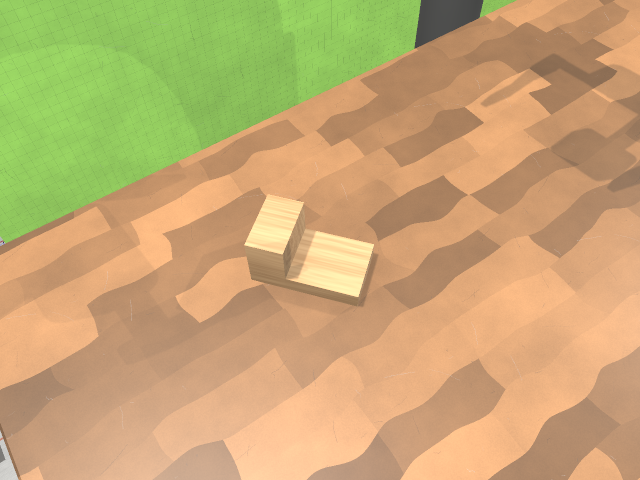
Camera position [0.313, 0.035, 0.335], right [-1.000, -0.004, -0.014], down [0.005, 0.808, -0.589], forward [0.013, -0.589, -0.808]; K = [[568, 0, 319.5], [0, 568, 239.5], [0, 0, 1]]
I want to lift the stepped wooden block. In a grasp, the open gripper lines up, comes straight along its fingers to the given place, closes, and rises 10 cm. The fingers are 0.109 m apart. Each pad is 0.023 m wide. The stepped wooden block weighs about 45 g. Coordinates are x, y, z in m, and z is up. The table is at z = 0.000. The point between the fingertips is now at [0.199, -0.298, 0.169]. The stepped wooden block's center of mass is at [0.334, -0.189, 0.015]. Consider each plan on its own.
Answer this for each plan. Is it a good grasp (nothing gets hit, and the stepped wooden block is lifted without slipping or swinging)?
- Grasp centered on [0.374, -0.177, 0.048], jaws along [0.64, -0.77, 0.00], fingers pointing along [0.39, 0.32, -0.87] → No
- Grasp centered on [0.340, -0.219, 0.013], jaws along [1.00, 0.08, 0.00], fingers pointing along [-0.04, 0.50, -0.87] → No
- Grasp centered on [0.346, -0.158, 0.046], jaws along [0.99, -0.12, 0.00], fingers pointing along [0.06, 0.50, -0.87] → No
